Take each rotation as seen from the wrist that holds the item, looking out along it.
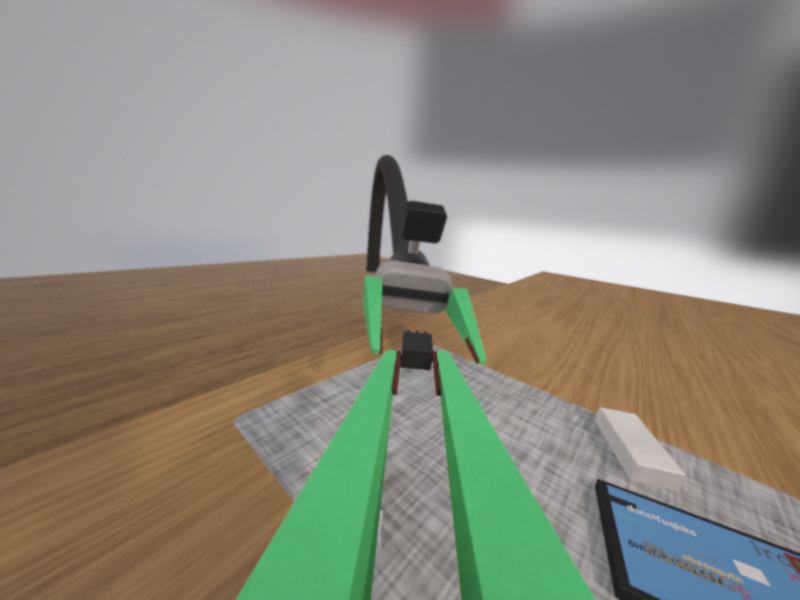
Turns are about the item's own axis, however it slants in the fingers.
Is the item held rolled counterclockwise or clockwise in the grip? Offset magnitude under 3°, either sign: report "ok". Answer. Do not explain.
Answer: clockwise
